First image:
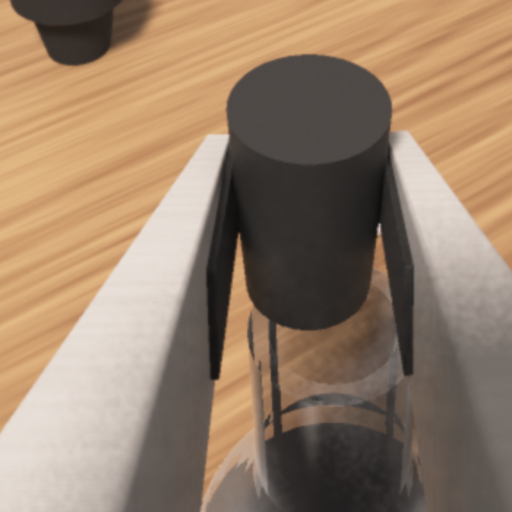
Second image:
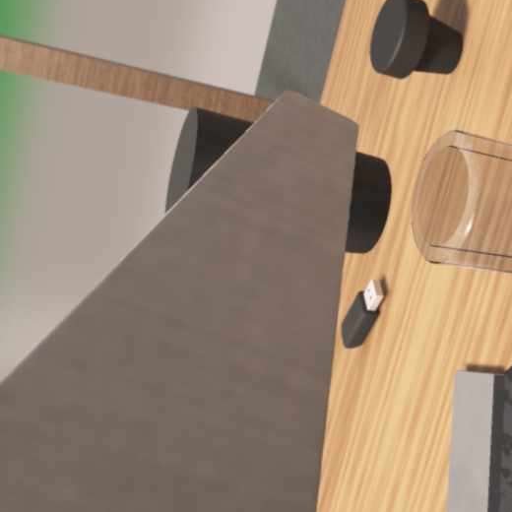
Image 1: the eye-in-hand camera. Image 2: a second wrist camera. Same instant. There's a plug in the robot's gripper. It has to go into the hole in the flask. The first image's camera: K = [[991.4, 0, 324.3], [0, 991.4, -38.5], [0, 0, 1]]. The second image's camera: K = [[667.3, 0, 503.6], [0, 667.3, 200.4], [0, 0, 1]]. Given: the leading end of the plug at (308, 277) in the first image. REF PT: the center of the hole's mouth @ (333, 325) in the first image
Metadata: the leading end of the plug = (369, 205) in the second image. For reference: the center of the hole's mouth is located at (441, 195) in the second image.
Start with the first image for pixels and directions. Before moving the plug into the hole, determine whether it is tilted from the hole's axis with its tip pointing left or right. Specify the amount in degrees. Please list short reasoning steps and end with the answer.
Tip at (308, 277)
30 mm back along its center line: (309, 112)
If it were straight, that would be at (305, 112)
The difference has a component of 3.8 px right
At about 8.22 px/mm, that's 3.8 / 8.22 = 0.5 mm
Its back end leans asin(0.5 / 30) = 1° that way, so its tip points left
Answer: left, 1°

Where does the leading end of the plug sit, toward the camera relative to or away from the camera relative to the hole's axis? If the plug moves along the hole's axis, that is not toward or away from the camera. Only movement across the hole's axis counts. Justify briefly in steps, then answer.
The first image: tip at (308, 277), hole at (333, 325)
The second image: tip at (369, 205), hole at (441, 195)
Let g be the gap along the axis, d the offset away from the first image's camera, and s the offset to the right in the first image
s ≈ -3.6 mm
In the first image it looks 6.2 mm out along the axis: 0.6 g + 0.8 d + 0.02 s = 6.2
In the second image it looks 12.2 mm out along the axis: 0.89 g + 0.33 d - 0.33 s = 12.2
Solving: g = 13.1 mm, d = -2.0 mm
Answer: toward

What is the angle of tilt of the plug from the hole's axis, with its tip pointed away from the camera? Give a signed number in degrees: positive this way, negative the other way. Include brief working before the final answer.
If it were straight, the plug would be seen about 40° from end-on
It's seen about 40° from end-on
Its back end leans 40 - 40 = 0°
Answer: 0
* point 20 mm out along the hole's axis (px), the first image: (334, 231)
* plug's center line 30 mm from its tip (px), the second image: (187, 172)
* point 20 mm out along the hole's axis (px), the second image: (339, 176)
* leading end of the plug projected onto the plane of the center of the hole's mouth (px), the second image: (435, 216)
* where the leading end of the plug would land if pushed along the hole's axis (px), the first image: (309, 338)
